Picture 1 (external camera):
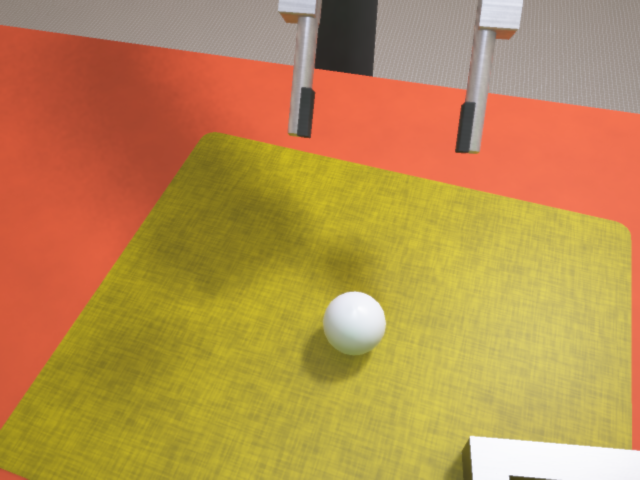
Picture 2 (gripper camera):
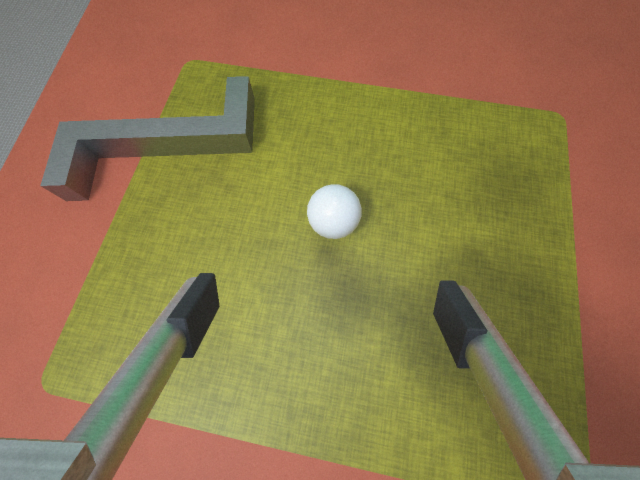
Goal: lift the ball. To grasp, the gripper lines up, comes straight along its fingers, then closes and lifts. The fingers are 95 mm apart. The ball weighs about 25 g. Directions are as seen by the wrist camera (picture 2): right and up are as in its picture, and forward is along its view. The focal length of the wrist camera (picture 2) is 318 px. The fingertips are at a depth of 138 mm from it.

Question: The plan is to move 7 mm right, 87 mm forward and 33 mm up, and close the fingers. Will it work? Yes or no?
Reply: No

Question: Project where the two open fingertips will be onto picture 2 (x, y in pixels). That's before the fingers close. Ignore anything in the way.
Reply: (267, 224) and (401, 227)

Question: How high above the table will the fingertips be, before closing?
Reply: 41 mm
